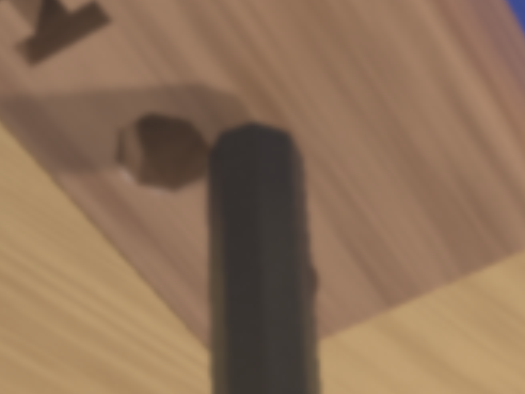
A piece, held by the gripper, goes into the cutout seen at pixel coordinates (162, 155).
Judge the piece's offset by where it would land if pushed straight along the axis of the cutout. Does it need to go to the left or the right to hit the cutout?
left

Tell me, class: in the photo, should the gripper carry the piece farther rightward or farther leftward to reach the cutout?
It should carry it farther leftward.

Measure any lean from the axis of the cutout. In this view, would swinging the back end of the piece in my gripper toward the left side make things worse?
No

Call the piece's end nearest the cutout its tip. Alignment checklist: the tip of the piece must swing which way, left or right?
right

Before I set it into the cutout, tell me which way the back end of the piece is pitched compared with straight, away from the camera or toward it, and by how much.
Away from the camera by 6°

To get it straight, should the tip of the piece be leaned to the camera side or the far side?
Lean it 6° to the far side.

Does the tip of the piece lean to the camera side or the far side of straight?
It leans to the camera side, by 6°.

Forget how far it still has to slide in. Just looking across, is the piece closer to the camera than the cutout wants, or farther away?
closer

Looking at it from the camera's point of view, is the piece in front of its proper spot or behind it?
front

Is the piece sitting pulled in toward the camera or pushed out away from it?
Pulled in toward the camera, 5 mm.
